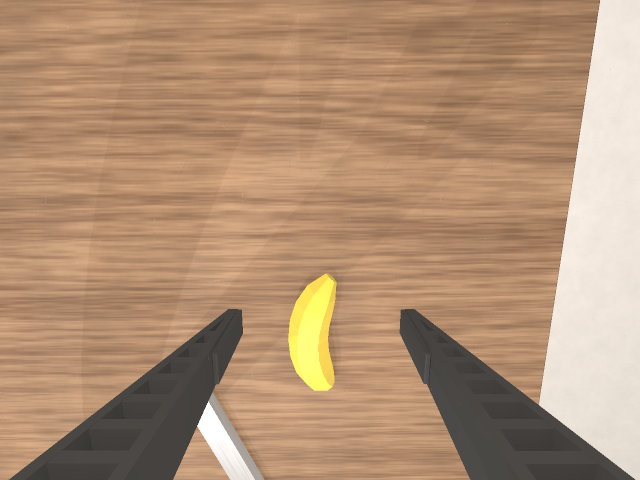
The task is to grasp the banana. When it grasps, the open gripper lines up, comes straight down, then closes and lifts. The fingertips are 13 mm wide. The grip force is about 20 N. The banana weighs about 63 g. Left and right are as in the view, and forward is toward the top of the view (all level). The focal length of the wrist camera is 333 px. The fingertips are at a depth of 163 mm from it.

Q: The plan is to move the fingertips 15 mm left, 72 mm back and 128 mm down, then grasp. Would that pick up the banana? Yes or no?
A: Yes
